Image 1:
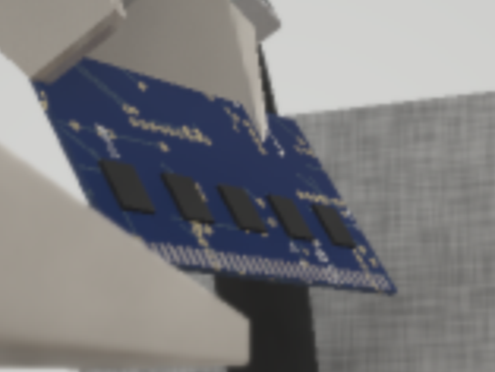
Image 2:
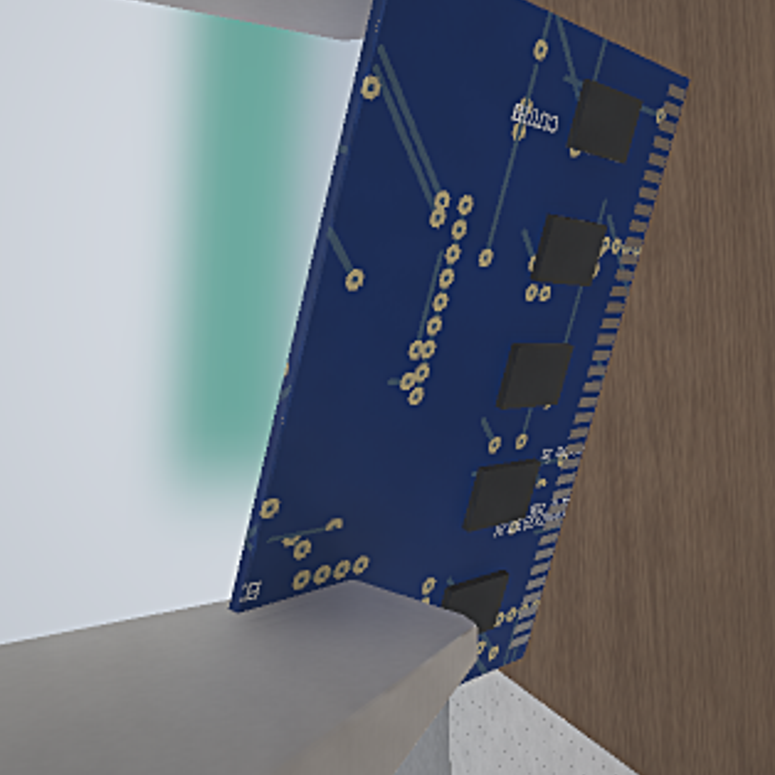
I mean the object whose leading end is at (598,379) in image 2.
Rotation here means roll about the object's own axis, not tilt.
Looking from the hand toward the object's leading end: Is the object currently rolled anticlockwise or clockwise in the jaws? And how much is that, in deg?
18° clockwise

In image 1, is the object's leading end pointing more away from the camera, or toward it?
Toward

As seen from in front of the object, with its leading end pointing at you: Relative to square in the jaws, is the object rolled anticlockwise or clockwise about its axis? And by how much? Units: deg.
18° anticlockwise
